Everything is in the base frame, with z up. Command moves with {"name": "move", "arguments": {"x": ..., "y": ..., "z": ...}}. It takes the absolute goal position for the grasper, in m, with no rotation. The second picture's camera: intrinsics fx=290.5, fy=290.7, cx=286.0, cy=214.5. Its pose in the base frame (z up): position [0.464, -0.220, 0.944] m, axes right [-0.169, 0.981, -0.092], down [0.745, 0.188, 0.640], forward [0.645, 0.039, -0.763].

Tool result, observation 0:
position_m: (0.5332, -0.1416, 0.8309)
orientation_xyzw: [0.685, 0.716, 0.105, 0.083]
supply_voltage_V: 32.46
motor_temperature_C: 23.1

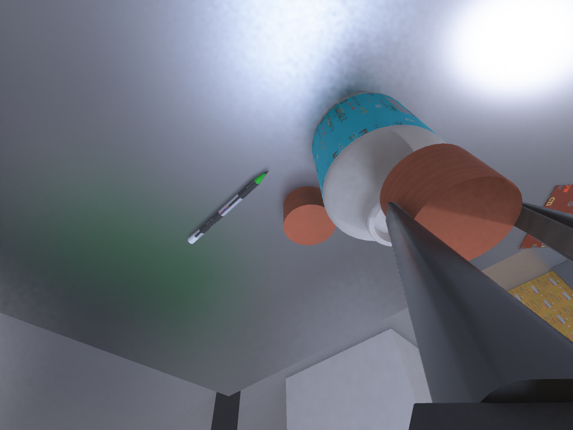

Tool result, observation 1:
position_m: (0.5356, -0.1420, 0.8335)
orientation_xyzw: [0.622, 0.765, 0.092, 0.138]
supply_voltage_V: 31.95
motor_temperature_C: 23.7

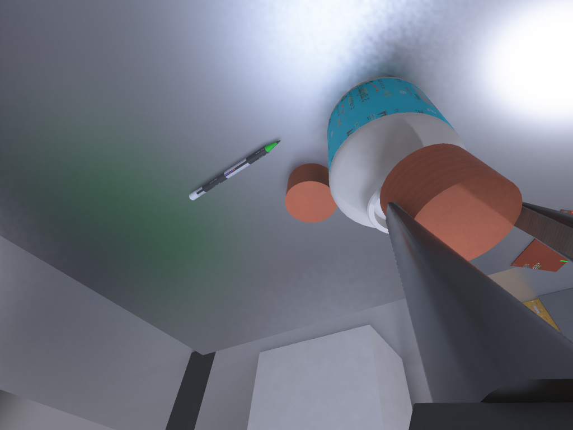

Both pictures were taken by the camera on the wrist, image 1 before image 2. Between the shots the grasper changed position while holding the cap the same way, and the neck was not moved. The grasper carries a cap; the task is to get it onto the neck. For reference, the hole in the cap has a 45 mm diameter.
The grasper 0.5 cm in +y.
{"name": "move", "arguments": {"x": 0.5356, "y": -0.1370, "z": 0.8335}}
